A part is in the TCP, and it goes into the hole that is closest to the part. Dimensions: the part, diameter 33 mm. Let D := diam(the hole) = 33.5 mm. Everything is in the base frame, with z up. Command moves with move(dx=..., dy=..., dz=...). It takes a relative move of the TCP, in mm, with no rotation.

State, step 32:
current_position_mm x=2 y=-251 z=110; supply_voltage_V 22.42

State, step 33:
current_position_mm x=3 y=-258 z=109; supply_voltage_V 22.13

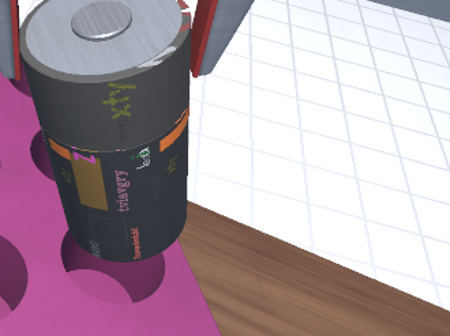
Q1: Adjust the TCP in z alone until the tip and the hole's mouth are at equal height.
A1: move(dx=0, dy=0, dz=-24)
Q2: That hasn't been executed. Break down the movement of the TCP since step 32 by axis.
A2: x=1 y=-7 z=-1
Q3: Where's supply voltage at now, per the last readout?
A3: 22.13 V
